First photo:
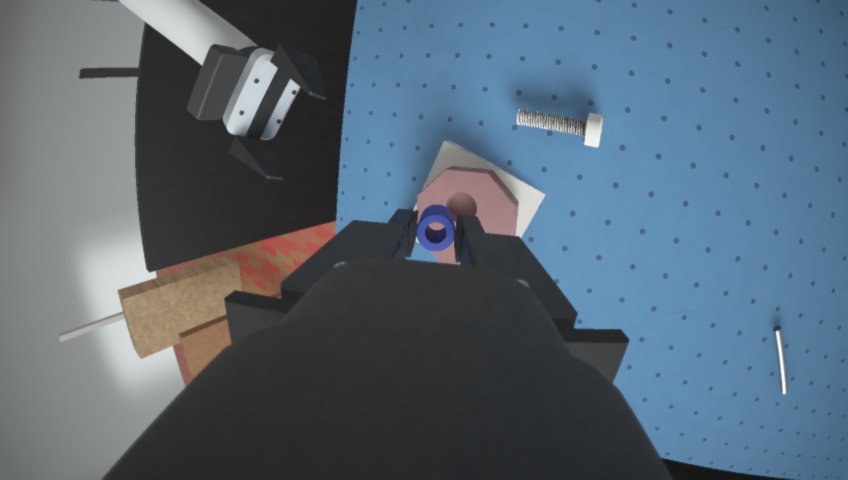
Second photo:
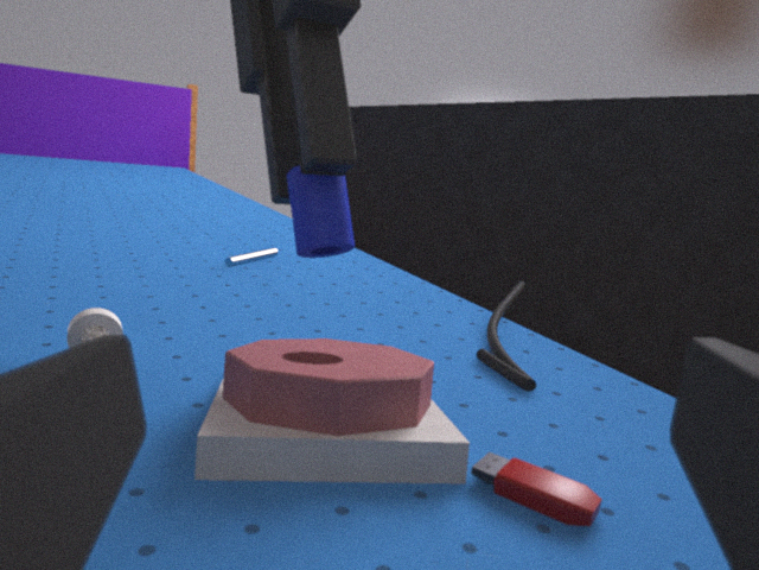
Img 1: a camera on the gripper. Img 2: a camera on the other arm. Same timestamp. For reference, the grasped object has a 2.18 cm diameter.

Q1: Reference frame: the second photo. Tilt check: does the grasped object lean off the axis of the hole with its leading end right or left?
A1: right
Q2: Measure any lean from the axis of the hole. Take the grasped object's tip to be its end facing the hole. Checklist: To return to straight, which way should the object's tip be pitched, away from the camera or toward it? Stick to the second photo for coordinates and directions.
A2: The tip should be pitched 15° away from the camera.
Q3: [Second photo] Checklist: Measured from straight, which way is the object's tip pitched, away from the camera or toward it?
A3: The tip is pitched 15° toward the camera.
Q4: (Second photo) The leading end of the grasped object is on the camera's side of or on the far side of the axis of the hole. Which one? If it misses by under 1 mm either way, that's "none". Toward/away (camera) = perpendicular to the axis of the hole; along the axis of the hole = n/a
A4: camera's side
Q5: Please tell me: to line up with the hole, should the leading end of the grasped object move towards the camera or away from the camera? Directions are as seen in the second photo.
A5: away
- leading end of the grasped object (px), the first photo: (436, 221)
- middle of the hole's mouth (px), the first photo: (461, 208)
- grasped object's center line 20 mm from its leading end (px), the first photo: (436, 228)
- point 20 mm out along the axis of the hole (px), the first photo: (453, 214)
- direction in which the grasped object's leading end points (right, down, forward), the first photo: [0.06, -0.25, 0.97]
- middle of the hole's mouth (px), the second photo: (312, 357)
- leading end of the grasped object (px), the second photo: (325, 250)
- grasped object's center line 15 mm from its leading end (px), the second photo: (320, 212)
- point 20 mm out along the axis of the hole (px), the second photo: (316, 306)
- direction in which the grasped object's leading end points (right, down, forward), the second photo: [0.14, 0.98, -0.17]
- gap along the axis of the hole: 41.4 mm
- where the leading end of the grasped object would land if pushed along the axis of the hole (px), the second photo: (317, 360)
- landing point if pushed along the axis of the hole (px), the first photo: (455, 207)
